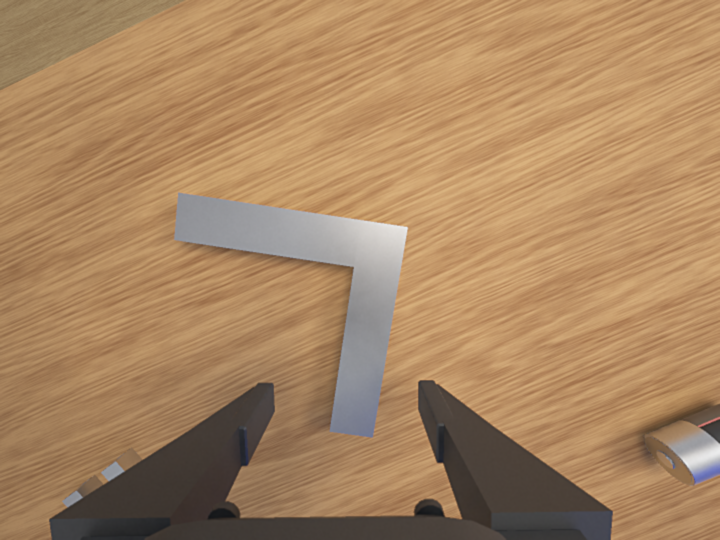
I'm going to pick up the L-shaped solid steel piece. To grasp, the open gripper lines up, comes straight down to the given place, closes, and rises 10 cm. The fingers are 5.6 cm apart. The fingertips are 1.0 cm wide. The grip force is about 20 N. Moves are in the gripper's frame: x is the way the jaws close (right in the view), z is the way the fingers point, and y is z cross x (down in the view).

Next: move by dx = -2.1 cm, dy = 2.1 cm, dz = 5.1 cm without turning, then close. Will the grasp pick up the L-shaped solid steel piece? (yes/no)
no

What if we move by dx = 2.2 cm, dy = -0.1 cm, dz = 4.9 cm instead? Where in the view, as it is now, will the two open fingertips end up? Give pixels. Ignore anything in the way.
(339, 347) and (437, 346)

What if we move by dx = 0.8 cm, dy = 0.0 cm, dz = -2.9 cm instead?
(272, 453) and (468, 450)
